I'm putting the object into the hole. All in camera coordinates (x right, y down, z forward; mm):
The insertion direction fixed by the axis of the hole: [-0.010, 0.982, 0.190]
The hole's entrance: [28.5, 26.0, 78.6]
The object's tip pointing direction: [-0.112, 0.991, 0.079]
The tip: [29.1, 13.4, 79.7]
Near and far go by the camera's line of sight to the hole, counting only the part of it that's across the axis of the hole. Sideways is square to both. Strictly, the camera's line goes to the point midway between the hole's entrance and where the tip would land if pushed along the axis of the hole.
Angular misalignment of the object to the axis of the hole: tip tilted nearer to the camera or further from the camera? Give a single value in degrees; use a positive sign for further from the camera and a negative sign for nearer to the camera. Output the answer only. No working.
-8.1
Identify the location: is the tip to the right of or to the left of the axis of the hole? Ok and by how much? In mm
0.8 mm left
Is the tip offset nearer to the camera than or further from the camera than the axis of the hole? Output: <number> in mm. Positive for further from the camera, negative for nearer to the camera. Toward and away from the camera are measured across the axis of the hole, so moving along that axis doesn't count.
3.4
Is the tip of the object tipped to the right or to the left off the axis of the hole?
Left
